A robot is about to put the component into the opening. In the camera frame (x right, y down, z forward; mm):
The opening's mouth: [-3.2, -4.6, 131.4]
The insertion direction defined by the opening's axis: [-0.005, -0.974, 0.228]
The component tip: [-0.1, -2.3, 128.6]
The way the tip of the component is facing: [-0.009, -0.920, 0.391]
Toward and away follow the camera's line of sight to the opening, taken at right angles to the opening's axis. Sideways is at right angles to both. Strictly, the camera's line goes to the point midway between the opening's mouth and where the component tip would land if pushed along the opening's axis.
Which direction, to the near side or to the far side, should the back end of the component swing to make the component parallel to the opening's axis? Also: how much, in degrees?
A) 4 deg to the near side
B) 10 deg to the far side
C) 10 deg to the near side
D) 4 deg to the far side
B
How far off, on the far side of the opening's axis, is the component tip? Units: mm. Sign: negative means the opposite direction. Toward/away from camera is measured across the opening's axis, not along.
-2.2
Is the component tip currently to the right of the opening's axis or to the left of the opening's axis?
right
